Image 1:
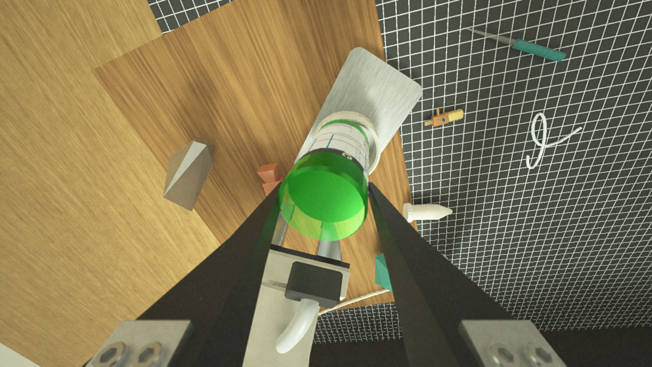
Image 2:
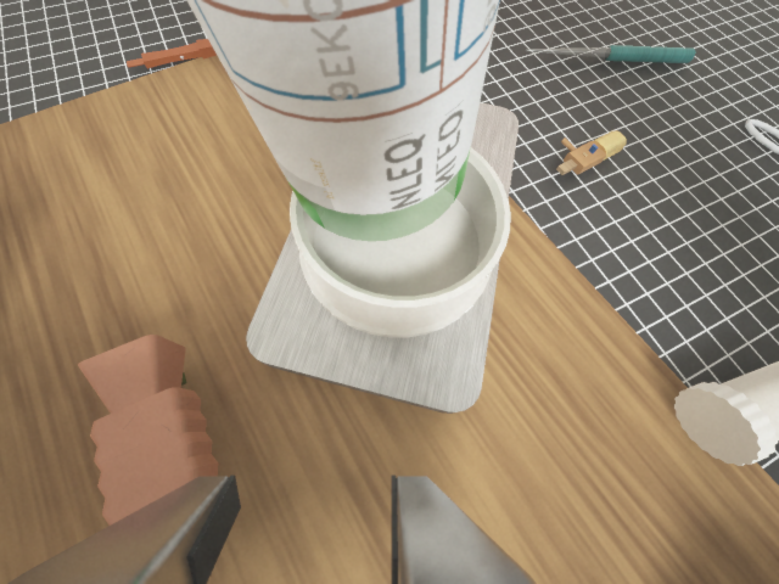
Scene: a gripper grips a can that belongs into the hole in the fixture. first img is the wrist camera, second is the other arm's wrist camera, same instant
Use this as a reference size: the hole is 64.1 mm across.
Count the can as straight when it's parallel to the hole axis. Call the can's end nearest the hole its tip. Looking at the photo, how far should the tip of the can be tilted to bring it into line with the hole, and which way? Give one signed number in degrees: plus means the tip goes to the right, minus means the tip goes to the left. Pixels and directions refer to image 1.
-7.0°
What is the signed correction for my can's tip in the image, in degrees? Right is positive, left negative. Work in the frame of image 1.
-7.0°
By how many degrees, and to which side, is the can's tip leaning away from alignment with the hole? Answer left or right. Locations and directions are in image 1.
7.0 degrees, right
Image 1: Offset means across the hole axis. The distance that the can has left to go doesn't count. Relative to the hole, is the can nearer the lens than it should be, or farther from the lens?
Nearer
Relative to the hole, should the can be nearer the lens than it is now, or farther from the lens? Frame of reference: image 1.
Farther
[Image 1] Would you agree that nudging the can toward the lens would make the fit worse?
Yes
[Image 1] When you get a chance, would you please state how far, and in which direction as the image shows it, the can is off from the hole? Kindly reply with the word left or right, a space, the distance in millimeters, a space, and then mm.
left 4.3 mm
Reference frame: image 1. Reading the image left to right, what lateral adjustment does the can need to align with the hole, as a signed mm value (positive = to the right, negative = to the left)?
+4.3 mm
